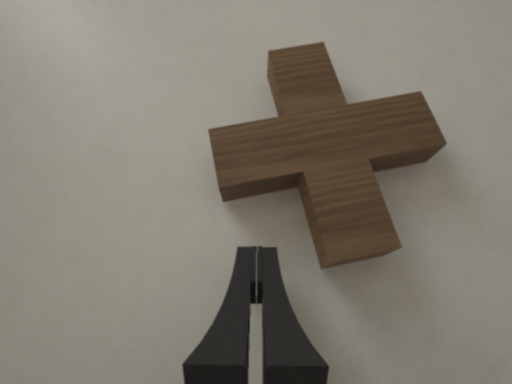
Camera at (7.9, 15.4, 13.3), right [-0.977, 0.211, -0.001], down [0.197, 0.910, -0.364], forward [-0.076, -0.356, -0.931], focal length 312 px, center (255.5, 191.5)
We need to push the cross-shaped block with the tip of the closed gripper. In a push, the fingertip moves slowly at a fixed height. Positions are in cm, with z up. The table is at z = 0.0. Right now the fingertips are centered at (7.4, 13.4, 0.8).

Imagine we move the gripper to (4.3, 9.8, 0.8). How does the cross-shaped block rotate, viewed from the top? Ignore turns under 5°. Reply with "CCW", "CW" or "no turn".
no turn

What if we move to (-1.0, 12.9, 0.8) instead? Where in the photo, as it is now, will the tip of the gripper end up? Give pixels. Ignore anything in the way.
(449, 204)
